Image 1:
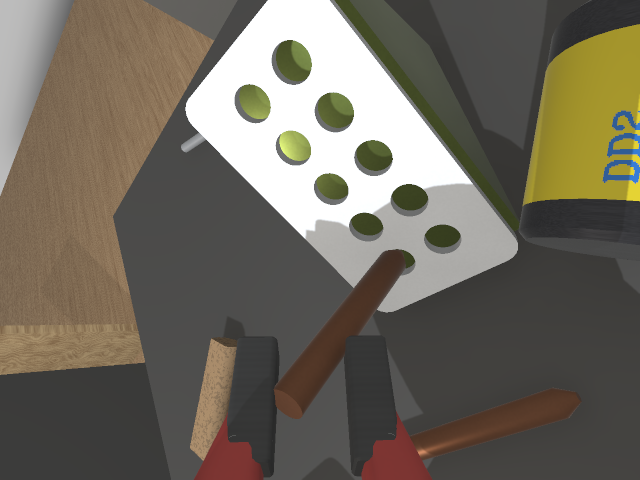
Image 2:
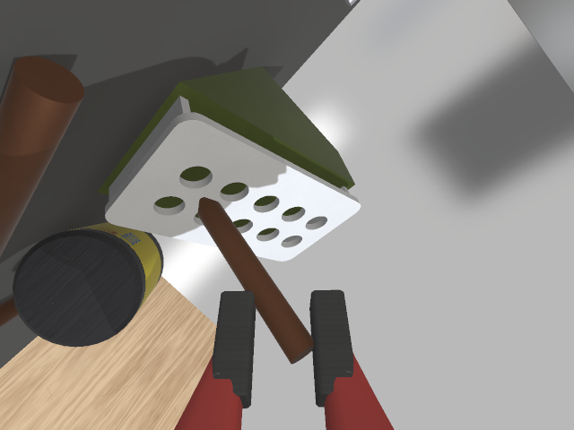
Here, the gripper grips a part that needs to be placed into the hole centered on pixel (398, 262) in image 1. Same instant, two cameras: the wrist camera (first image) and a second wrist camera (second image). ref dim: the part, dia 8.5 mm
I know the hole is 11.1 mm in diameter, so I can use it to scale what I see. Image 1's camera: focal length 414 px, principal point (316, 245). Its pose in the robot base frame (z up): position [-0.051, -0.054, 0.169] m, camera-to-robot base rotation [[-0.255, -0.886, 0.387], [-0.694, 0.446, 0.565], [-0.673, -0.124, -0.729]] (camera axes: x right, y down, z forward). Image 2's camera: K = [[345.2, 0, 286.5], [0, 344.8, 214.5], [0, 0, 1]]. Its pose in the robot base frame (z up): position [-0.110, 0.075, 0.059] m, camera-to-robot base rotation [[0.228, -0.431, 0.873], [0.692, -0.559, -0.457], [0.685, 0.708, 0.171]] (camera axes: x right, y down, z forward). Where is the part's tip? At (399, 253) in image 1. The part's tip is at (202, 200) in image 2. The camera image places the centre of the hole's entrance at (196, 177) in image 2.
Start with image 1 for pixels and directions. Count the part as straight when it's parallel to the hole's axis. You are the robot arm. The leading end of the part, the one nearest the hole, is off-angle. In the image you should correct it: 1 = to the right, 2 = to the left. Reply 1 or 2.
2
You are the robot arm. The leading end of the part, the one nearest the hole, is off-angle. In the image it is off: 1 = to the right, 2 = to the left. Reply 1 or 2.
1
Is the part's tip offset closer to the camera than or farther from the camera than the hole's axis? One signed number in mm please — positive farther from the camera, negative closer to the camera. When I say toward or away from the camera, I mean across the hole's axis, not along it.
-7.1
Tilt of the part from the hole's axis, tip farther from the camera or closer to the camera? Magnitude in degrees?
0°
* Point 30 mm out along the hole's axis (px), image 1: (387, 329)
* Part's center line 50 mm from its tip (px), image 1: (314, 366)
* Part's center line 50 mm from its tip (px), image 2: (280, 318)
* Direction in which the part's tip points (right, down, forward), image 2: [-0.55, -0.69, 0.47]
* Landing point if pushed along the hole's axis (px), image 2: (201, 190)
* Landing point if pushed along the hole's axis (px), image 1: (400, 245)
